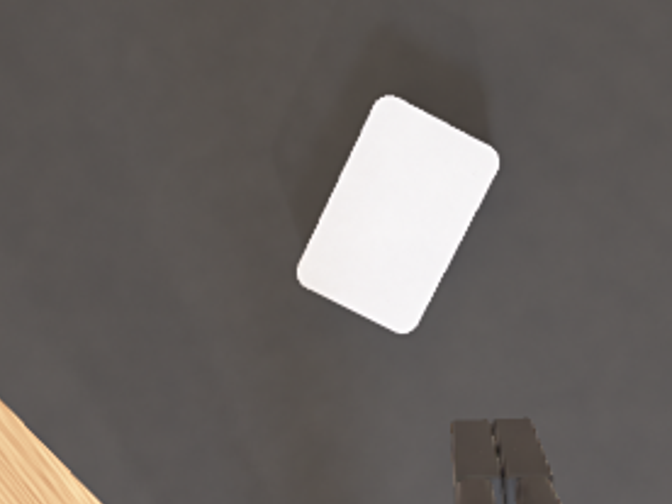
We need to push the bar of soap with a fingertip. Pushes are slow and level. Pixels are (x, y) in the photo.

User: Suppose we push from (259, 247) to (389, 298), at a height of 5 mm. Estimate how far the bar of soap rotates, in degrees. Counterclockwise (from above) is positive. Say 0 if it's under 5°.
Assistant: 40
